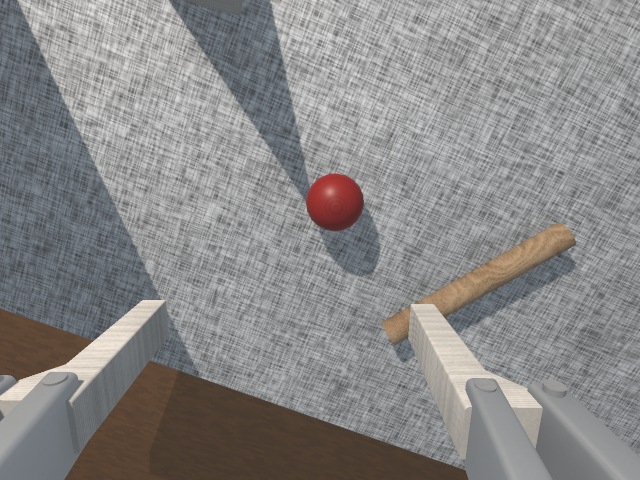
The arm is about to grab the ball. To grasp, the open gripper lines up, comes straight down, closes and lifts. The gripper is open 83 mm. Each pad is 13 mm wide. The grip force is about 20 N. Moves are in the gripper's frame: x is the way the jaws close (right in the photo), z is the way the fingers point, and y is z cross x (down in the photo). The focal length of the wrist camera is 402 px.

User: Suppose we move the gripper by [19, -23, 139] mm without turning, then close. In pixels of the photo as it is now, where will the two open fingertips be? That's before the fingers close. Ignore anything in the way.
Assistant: [271, 193] and [396, 195]

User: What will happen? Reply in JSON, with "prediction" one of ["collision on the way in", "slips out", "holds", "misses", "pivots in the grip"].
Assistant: {"prediction": "holds"}

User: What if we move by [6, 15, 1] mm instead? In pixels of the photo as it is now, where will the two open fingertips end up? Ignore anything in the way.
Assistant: [189, 355] and [423, 359]

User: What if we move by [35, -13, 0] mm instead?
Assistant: [267, 284] and [515, 288]

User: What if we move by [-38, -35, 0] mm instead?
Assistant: [38, 217] and [297, 221]

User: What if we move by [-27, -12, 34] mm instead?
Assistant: [131, 255] and [330, 258]

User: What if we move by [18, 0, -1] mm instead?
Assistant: [217, 319] and [461, 323]

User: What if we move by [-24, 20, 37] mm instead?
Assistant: [147, 322] and [333, 325]

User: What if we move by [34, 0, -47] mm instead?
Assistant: [240, 411] and [600, 416]

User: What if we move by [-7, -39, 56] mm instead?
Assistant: [191, 185] and [374, 188]
